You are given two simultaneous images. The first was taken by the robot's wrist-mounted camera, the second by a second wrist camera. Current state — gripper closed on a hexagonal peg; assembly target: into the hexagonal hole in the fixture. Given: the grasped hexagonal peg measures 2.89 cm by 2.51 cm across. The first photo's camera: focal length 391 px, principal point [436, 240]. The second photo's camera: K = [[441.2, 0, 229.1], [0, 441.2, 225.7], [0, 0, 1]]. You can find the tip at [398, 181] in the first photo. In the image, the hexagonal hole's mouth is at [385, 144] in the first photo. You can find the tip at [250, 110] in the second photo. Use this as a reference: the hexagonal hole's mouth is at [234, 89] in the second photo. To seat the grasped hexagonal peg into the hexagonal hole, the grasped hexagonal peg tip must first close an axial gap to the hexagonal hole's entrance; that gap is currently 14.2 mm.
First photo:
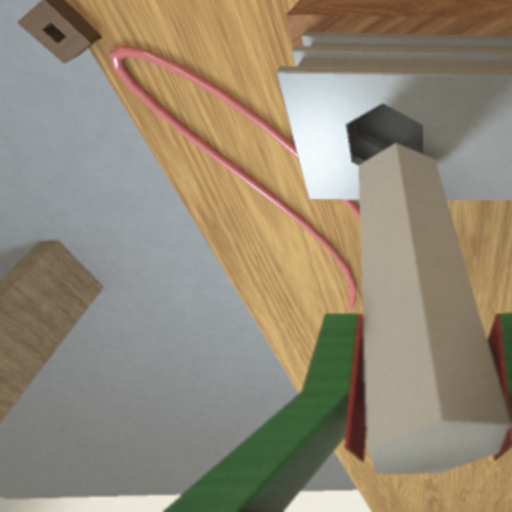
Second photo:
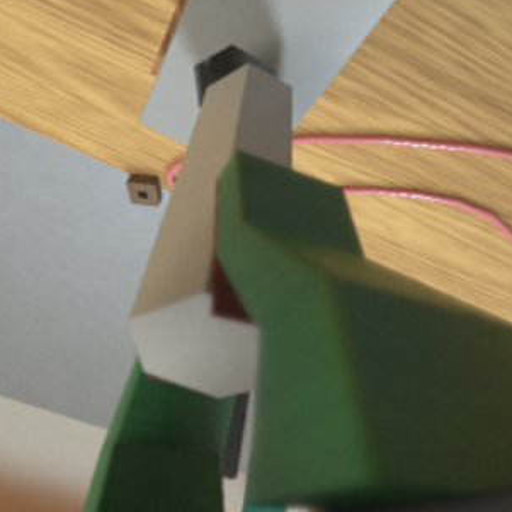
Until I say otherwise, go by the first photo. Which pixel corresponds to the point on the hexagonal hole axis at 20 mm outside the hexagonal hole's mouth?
[380, 177]
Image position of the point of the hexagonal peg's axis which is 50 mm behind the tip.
[416, 299]
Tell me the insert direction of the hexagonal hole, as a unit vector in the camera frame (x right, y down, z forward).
[-0.02, -0.70, 0.72]
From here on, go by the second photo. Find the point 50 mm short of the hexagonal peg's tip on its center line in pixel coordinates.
[233, 214]
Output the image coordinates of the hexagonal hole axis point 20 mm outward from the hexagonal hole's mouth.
[223, 124]
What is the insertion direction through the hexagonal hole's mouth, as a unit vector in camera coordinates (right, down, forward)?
[0.18, -0.73, 0.65]
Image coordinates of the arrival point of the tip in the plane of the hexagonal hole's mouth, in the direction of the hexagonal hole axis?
[256, 85]
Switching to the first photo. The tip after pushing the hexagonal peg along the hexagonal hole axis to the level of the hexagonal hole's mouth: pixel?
[400, 158]
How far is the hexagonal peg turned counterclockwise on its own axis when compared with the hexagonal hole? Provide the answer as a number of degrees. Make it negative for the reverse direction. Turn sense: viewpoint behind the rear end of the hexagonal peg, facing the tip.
0.5
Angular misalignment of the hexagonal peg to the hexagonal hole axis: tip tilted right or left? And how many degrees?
Left, 8.3 deg
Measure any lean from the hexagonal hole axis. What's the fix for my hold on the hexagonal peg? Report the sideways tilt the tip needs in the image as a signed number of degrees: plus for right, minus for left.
8.3°
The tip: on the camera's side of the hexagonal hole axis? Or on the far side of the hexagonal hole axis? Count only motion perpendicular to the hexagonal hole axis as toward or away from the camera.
Far side
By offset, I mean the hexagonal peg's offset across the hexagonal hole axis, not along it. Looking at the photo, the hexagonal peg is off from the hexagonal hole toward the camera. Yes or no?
No
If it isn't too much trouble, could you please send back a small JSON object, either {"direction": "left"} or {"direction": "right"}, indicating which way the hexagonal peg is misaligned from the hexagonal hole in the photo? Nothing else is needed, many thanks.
{"direction": "right"}
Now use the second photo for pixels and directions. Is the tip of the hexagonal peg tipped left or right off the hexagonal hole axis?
Left
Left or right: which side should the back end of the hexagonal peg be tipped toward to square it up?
Left
